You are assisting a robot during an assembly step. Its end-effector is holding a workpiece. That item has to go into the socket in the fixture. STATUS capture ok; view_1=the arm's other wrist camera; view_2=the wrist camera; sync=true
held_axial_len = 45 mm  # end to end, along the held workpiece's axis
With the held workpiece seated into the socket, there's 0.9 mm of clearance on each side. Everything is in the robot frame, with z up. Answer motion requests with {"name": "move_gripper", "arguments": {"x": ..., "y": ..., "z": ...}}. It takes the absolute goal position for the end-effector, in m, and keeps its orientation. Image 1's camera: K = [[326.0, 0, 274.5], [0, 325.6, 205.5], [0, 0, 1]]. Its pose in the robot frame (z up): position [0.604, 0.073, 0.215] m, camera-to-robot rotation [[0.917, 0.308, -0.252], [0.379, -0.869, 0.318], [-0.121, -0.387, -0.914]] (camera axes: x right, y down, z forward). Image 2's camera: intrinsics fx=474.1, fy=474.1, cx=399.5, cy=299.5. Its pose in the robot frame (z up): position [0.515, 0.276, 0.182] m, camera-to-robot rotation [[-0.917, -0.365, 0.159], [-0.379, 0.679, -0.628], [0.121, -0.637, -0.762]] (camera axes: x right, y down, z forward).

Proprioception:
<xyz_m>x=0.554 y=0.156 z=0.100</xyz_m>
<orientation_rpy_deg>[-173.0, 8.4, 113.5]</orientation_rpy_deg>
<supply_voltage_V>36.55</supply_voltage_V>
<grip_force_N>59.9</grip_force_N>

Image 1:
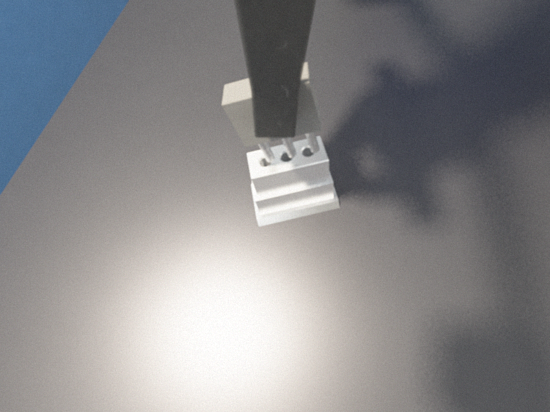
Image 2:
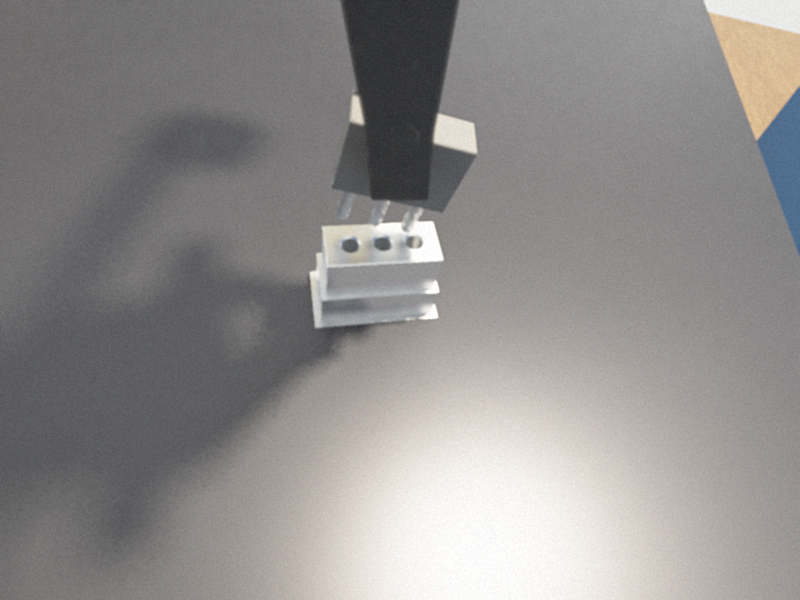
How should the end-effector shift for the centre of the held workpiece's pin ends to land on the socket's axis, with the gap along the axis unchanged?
{"name": "move_gripper", "arguments": {"x": 0.549, "y": 0.158, "z": 0.099}}
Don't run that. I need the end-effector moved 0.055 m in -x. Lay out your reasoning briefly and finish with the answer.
Now at x=0.554 y=0.156 z=0.100
Move by x=-0.055 y=0.000 z=0.000
x: 0.554 - 0.055 = 0.499
y: 0.156 + 0.000 = 0.156
z: 0.100 + 0.000 = 0.100
Answer: {"name": "move_gripper", "arguments": {"x": 0.499, "y": 0.156, "z": 0.100}}
